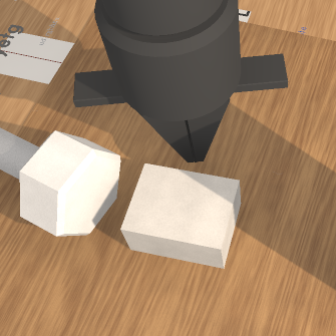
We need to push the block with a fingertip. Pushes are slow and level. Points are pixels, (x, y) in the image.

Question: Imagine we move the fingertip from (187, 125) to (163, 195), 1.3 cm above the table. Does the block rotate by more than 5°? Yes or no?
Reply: Yes

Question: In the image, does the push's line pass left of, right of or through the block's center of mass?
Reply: Left of it

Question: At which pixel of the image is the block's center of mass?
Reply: (184, 215)

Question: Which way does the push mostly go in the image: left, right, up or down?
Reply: down
